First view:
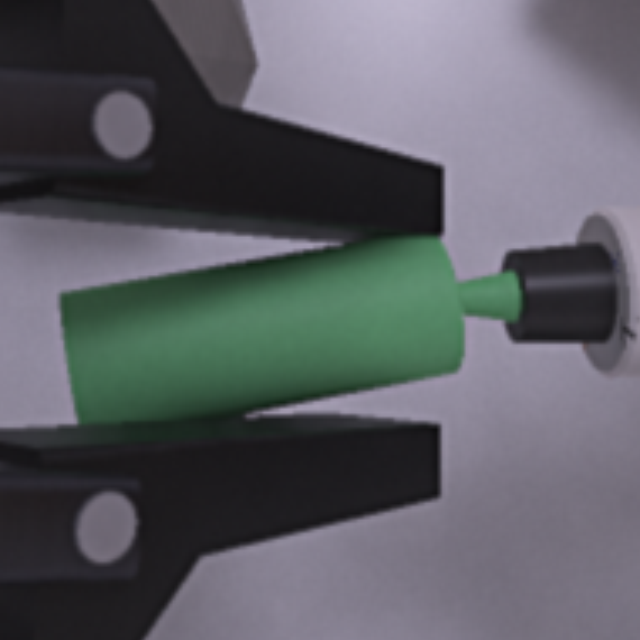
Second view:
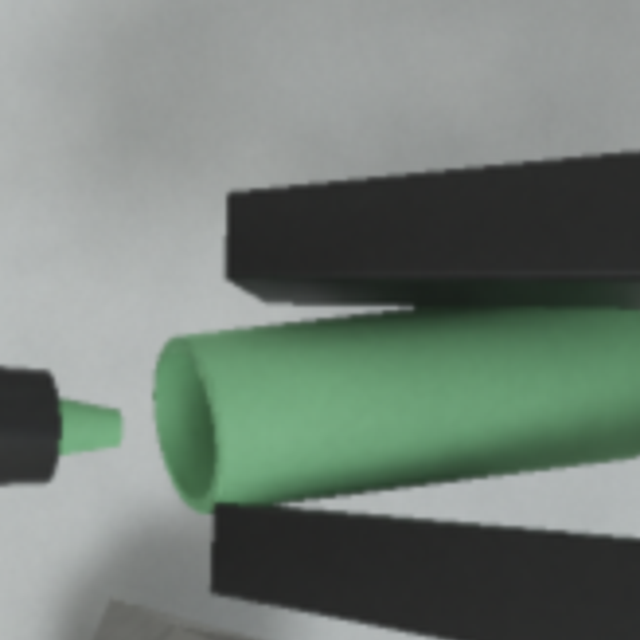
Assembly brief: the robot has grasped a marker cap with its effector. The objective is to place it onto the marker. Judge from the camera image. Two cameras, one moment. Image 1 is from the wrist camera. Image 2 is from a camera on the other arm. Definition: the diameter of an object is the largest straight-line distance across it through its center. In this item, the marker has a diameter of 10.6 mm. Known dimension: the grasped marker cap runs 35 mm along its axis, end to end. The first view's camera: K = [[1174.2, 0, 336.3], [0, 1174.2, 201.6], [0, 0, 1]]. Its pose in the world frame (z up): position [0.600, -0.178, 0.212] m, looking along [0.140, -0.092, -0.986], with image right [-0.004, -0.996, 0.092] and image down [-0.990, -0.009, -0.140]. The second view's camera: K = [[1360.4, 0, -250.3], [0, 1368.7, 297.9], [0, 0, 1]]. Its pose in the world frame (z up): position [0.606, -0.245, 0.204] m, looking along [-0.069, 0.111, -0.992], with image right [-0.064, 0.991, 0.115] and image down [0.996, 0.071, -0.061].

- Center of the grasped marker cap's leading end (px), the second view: (184,425)
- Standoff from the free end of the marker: 3 mm
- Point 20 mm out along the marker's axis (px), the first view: (259,307)

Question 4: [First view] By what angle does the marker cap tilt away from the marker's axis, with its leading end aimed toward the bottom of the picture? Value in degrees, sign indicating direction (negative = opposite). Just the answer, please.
-8

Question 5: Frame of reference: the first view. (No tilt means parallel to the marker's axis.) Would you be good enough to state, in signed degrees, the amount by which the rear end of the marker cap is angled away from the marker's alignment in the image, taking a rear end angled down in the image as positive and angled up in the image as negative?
+8°
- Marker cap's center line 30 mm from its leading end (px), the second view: (547,380)
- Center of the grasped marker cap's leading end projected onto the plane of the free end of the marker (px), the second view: (148,424)
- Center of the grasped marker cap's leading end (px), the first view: (442,300)

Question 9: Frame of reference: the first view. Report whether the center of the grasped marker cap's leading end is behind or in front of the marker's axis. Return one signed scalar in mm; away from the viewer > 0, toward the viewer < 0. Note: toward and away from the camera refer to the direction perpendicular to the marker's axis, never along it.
-7

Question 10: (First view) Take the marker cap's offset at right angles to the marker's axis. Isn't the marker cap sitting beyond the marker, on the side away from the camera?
No
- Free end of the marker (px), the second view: (116,427)
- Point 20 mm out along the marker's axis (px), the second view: (346,431)
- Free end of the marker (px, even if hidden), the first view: (454,298)
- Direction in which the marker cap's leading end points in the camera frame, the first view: [0.97, -0.16, 0.18]
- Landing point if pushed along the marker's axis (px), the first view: (472,299)
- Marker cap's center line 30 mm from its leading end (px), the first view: (128,358)
